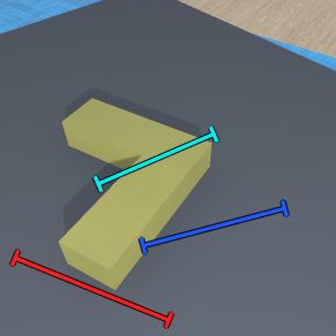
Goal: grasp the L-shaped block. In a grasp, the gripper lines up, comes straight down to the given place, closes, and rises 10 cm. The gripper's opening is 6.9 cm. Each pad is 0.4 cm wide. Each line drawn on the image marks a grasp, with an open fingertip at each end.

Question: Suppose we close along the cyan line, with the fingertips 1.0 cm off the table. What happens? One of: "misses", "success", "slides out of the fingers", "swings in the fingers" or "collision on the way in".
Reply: success
